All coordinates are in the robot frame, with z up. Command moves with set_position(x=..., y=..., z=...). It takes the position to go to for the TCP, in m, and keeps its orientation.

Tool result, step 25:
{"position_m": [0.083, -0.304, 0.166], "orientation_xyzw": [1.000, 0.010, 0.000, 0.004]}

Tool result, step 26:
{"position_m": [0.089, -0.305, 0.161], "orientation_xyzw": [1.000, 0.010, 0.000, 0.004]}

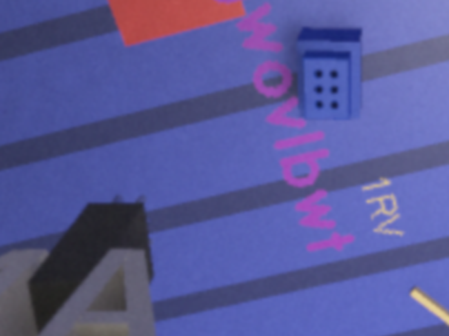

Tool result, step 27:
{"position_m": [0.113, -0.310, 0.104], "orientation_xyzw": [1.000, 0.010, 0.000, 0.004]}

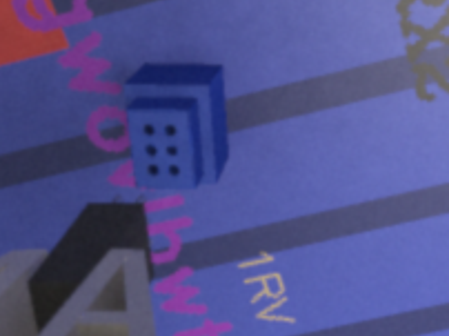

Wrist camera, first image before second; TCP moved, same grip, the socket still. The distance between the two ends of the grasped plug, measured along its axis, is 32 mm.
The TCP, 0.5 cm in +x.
set_position(x=0.118, y=-0.310, z=0.104)
